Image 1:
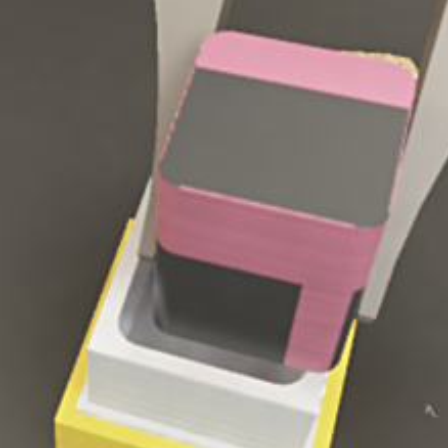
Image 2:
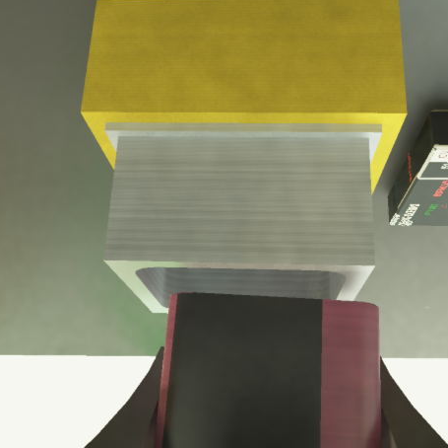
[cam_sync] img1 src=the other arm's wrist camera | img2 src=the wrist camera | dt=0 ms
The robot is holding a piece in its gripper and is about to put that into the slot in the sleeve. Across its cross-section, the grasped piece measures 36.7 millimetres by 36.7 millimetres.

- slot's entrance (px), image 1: (227, 286)
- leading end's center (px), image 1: (261, 277)
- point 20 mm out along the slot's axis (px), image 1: (239, 228)
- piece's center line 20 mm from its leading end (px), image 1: (272, 217)
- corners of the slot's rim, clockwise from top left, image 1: (162, 192), (339, 236), (302, 392), (110, 338)
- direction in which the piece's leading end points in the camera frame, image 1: [0.06, 0.57, 0.82]
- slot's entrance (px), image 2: (242, 293)
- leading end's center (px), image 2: (272, 316)
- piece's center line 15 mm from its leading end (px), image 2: (268, 395)
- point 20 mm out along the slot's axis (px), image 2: (239, 396)
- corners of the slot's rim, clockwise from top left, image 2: (129, 266), (350, 271), (328, 314), (164, 310)
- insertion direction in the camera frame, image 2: [0.04, -0.94, 0.35]
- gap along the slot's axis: 4.7 mm
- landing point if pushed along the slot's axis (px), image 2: (272, 293)
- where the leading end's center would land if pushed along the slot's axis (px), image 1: (258, 290)

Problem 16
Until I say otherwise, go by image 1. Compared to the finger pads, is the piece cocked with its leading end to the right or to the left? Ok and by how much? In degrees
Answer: right, 3 deg

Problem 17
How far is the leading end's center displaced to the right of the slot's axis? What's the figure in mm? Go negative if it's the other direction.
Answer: +6.1

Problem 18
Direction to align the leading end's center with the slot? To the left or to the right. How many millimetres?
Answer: left, 6.1 mm

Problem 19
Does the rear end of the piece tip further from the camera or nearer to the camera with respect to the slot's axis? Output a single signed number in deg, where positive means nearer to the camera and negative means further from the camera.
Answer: 0

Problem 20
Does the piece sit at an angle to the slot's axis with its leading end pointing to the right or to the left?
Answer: right
